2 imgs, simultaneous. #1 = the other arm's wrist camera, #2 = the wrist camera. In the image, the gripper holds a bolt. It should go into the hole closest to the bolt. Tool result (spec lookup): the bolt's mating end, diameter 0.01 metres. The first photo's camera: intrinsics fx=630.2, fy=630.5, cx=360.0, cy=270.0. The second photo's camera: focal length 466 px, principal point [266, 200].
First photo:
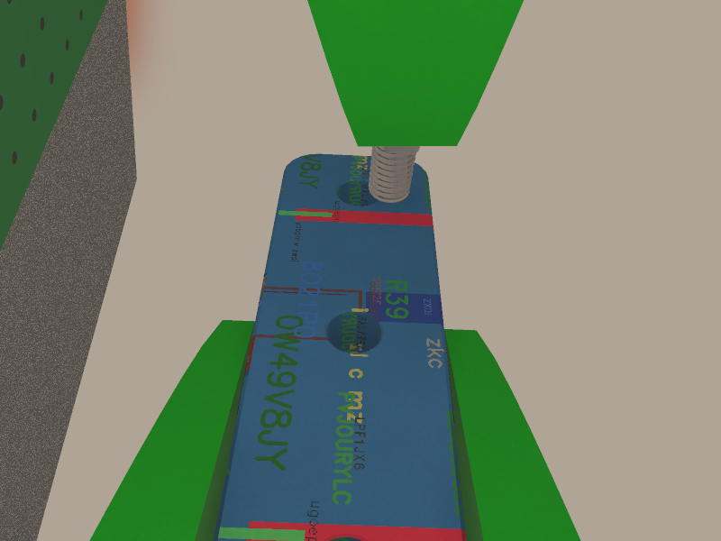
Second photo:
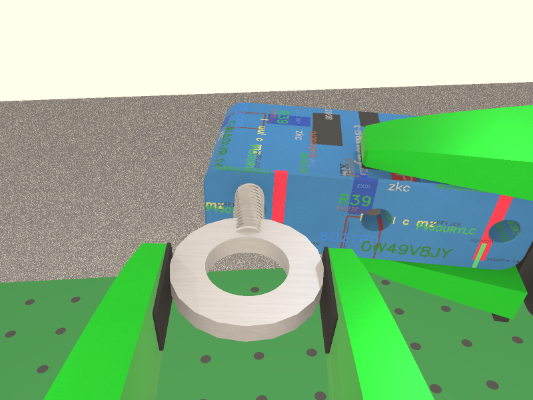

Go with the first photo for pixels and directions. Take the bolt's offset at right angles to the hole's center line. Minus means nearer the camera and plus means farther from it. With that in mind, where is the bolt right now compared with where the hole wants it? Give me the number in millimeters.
+0.8 mm
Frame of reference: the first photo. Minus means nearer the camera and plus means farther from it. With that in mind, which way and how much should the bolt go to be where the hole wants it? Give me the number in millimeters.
-0.8 mm
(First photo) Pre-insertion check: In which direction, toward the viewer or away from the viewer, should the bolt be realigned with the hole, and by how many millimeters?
Toward the viewer, 0.8 mm
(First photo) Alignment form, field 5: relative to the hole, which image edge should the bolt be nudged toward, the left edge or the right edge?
Left edge
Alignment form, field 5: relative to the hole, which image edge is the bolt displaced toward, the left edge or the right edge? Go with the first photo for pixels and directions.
Right edge
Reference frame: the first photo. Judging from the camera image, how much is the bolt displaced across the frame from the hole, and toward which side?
6.9 mm toward the right
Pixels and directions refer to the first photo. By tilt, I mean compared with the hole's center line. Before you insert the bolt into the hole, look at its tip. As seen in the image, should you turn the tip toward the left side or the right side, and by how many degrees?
The right side, 2 degrees
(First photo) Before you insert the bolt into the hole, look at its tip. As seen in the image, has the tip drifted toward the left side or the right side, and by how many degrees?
The left side, 2 degrees
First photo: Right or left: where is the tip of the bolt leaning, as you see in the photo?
left
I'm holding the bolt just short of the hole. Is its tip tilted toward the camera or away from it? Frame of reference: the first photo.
Away from the camera.
